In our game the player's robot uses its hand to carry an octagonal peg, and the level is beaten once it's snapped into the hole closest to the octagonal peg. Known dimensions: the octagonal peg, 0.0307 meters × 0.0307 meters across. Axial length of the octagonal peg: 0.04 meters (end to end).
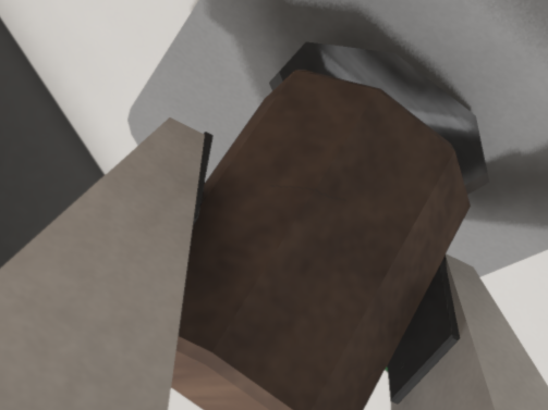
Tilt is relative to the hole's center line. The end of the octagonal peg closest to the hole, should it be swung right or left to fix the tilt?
It should be swung left.

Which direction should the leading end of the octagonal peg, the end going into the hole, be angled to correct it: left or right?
left

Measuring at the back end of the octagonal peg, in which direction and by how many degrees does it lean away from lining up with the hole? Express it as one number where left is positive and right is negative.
+2°

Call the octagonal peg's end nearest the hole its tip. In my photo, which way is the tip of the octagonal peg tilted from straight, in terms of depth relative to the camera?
Toward the camera

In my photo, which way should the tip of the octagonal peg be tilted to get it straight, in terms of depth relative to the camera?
Away from the camera

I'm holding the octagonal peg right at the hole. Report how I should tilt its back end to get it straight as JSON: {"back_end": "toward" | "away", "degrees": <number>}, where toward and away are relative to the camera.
{"back_end": "toward", "degrees": 7}

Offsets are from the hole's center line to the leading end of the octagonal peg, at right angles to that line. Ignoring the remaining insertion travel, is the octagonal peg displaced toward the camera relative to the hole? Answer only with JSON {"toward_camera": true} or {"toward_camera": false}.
{"toward_camera": true}
